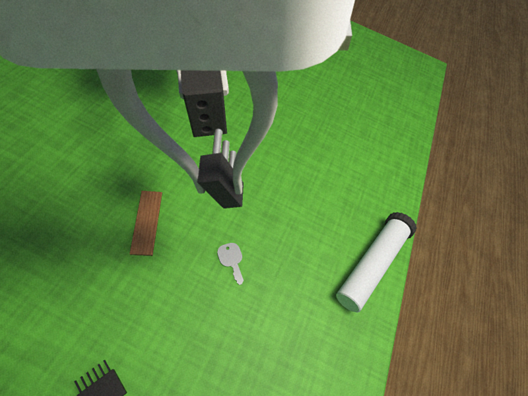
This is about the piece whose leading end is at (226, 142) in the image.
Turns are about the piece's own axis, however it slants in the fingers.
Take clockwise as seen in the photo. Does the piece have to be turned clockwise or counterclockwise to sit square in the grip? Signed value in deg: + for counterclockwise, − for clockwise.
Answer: -16

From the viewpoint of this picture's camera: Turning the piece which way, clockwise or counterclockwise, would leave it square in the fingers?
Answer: Clockwise

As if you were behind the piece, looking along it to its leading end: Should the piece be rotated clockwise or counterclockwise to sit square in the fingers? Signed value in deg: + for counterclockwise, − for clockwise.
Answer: -16

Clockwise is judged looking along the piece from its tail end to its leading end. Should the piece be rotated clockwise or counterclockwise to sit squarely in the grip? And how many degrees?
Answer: Clockwise, 16°
